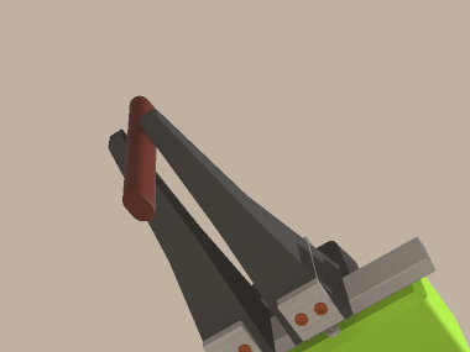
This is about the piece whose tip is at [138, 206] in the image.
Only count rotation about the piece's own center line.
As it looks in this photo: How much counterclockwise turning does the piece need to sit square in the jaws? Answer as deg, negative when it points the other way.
-4
